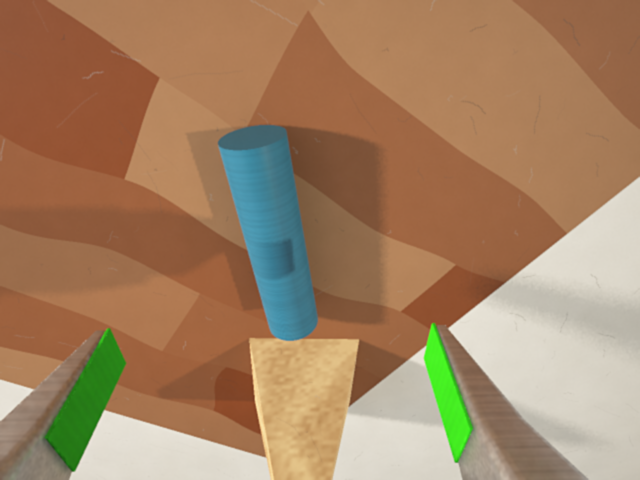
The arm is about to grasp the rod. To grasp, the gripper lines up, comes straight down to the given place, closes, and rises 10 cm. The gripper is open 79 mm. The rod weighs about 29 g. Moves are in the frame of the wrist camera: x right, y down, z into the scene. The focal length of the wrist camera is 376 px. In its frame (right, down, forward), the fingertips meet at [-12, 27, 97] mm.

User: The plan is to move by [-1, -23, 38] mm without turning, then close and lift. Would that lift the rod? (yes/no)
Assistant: no

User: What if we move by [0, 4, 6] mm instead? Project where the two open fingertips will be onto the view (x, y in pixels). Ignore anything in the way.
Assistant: [130, 352] and [421, 348]
